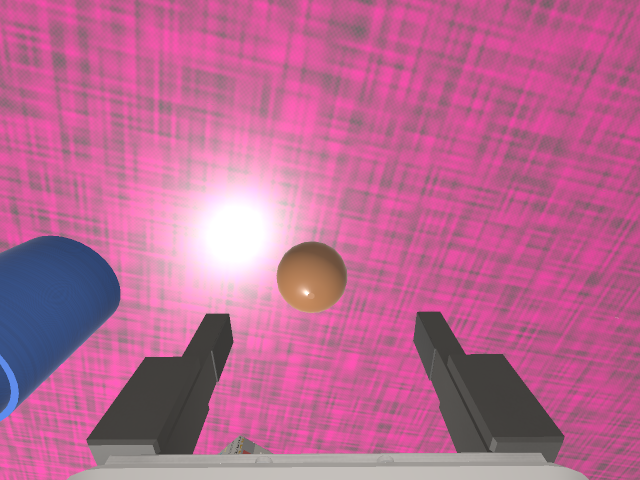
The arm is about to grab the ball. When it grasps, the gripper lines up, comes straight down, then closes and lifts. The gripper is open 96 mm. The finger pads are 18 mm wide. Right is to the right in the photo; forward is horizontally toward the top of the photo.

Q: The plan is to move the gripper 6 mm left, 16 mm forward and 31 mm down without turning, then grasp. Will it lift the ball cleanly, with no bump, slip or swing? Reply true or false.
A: true

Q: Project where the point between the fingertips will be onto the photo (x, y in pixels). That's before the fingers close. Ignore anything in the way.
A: (313, 272)

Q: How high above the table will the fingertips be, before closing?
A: 26 mm
